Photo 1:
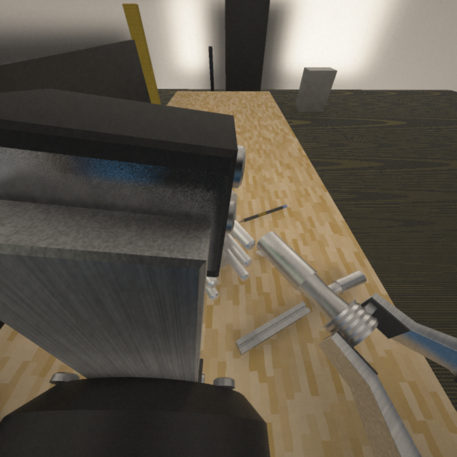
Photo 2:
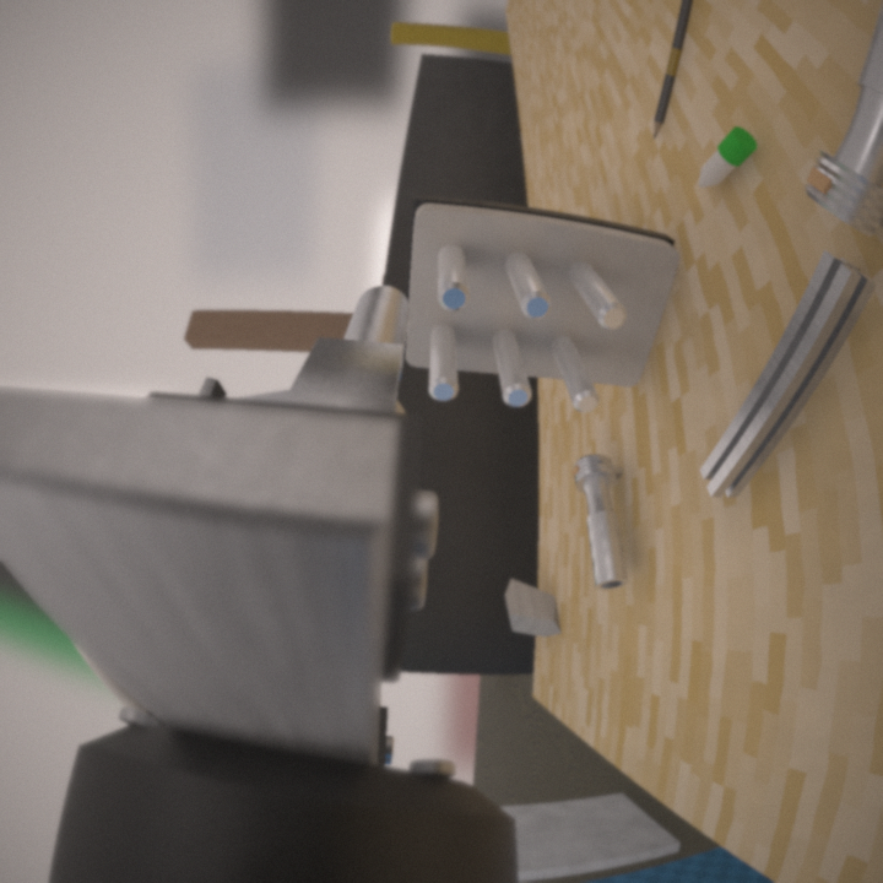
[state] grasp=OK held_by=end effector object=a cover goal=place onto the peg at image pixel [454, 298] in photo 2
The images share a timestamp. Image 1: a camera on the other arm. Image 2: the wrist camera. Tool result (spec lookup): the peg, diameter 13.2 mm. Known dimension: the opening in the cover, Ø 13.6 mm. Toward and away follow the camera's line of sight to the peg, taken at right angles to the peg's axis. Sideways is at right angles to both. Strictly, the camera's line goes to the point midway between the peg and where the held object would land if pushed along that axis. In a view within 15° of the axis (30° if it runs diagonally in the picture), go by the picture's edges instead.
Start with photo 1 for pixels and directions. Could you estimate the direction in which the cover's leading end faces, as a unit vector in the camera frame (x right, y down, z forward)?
[-0.55, -0.62, 0.56]

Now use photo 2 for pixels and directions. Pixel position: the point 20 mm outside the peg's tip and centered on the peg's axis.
(455, 319)

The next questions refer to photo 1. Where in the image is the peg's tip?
(251, 246)

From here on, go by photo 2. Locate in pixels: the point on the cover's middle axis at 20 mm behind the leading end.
(377, 334)

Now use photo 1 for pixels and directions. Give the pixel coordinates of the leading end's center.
(265, 240)

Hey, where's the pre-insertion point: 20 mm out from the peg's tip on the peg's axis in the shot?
(264, 260)

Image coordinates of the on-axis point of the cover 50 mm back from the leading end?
(313, 287)

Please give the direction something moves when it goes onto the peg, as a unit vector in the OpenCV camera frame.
[-0.55, -0.62, 0.56]

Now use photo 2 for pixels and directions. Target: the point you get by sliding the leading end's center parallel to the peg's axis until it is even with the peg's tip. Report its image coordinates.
(387, 294)

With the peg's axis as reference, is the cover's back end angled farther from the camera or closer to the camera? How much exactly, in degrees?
0.0°

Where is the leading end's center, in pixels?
(383, 310)

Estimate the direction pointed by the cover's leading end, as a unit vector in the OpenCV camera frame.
[0.00, -0.64, 0.77]

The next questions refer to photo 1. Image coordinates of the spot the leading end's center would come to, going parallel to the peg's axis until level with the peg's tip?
(254, 228)
